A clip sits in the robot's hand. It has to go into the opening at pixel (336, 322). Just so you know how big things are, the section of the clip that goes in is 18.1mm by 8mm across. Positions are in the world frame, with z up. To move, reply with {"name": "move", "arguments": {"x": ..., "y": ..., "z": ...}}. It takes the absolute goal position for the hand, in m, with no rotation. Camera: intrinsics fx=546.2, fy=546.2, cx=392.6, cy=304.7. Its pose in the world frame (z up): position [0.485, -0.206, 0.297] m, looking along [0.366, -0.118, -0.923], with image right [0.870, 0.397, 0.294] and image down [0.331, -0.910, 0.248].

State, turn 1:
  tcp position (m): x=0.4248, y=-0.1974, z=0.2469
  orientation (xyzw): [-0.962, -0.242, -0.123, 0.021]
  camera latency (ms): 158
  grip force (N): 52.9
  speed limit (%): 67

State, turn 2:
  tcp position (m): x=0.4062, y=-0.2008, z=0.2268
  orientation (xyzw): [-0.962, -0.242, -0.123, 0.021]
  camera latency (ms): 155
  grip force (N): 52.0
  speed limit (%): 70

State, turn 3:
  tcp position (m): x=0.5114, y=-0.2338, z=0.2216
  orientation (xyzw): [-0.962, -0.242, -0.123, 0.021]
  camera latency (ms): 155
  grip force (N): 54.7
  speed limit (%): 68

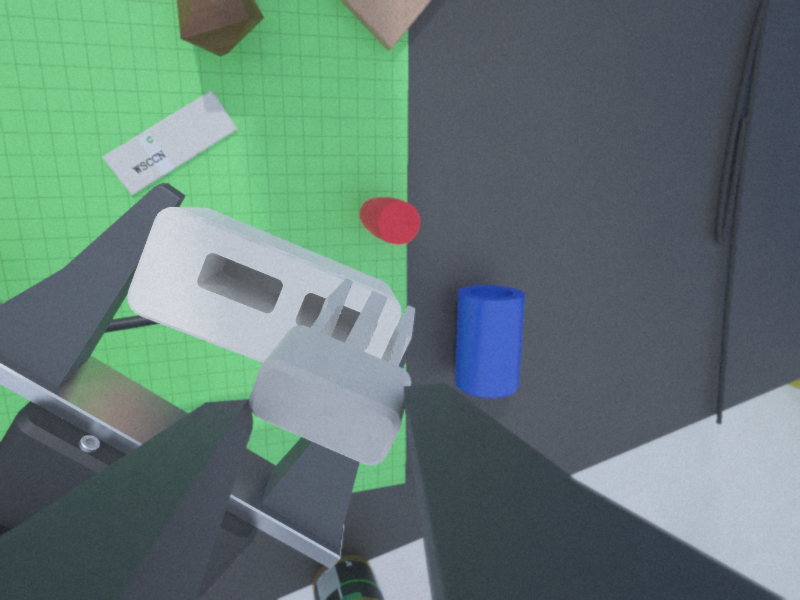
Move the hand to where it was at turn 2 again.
{"name": "move", "arguments": {"x": 0.4062, "y": -0.2008, "z": 0.2268}}
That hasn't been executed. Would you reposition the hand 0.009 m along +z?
{"name": "move", "arguments": {"x": 0.5114, "y": -0.2338, "z": 0.2306}}
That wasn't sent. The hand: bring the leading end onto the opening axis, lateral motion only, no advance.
{"name": "move", "arguments": {"x": 0.5063, "y": -0.2425, "z": 0.2204}}
